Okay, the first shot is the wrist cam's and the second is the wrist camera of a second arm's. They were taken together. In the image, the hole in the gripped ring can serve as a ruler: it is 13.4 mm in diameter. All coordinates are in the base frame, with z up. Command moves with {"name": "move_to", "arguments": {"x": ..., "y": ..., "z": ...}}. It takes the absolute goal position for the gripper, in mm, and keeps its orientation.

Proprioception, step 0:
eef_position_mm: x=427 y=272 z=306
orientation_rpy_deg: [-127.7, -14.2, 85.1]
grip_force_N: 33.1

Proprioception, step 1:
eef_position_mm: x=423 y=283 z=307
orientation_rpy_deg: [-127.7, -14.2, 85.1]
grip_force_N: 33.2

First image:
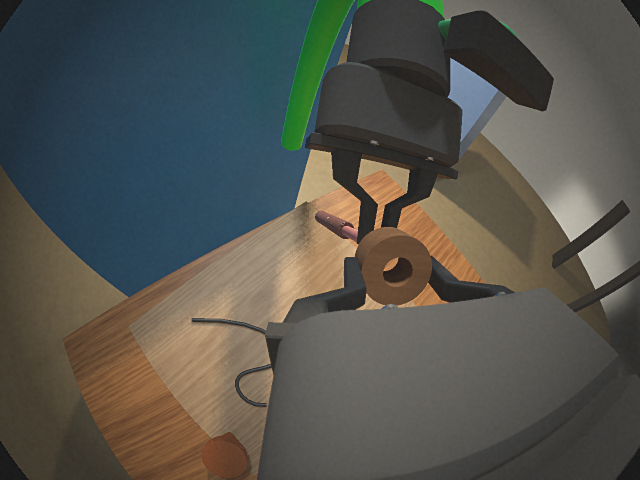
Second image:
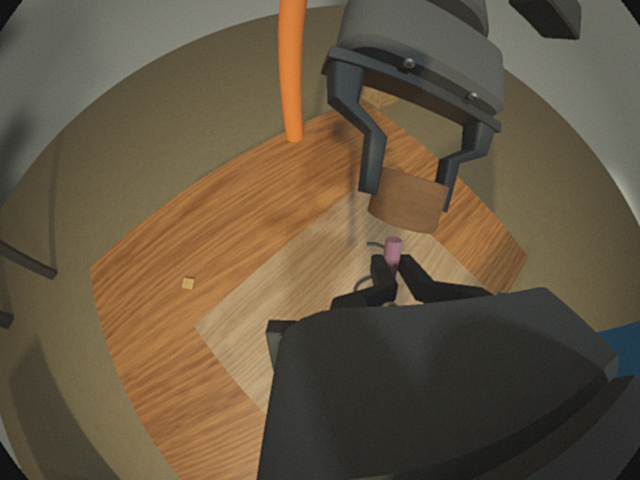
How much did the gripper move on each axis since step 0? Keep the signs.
x=-4 y=11 z=1
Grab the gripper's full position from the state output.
x=423 y=283 z=307
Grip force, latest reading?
33.2 N
